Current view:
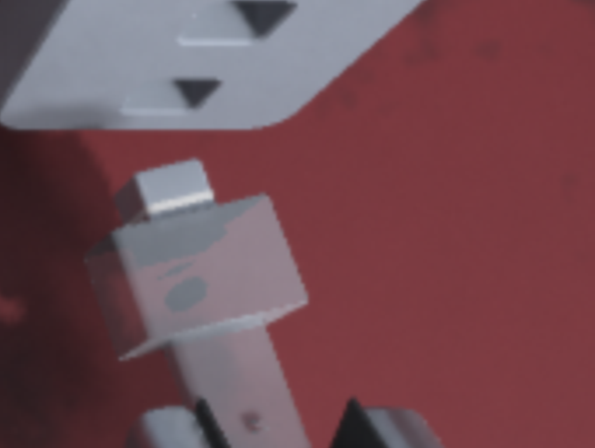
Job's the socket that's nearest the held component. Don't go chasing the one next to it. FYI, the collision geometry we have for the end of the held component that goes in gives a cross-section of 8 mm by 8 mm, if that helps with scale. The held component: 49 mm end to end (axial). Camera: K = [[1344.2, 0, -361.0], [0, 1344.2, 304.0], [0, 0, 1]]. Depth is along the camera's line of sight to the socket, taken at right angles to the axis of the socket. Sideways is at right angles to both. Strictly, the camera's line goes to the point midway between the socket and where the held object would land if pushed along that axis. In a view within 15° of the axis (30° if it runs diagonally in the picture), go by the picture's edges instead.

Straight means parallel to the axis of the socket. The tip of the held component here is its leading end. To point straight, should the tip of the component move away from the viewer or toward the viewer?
away
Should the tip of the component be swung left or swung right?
It should be swung right.
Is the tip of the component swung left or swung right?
It's swung left.
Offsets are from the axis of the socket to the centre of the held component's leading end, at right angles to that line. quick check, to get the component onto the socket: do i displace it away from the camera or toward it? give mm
away from the camera, 3 mm
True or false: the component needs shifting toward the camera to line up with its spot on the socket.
False
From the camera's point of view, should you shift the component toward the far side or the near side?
The far side
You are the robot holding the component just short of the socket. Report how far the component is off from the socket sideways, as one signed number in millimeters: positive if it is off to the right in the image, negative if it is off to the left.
-3 mm
